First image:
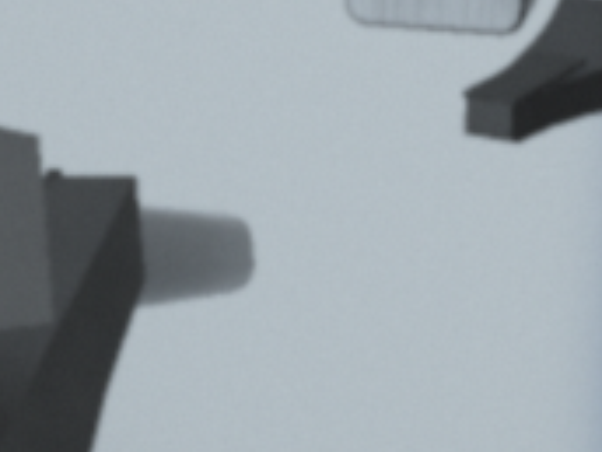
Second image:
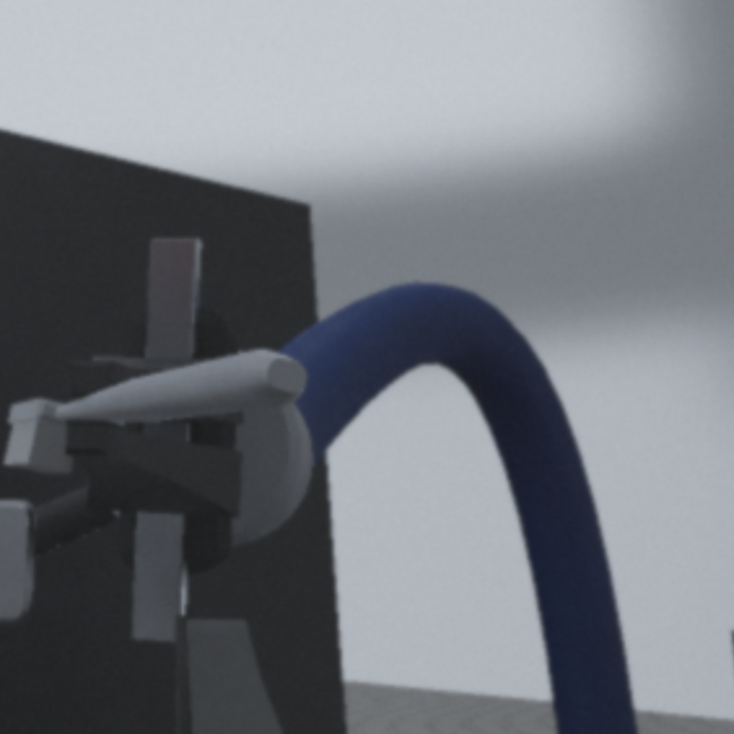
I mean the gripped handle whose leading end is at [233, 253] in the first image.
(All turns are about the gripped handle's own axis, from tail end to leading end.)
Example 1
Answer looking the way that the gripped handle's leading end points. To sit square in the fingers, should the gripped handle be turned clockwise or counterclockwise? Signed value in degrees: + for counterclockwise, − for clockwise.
-9

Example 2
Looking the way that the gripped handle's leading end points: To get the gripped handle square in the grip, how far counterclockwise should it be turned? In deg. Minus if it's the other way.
-9

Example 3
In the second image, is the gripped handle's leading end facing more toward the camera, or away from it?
toward
